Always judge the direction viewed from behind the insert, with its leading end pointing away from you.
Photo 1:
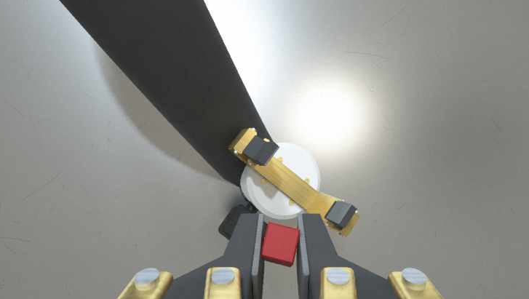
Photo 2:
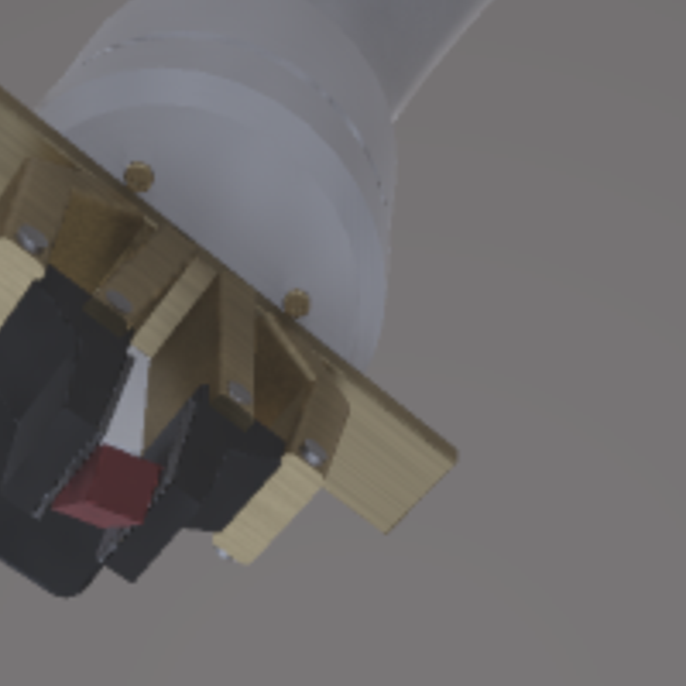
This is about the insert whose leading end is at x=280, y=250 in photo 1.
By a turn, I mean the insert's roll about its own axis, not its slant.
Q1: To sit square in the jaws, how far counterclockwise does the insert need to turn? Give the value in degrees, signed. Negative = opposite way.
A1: 14
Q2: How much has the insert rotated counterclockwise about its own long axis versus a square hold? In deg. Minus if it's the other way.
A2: -14
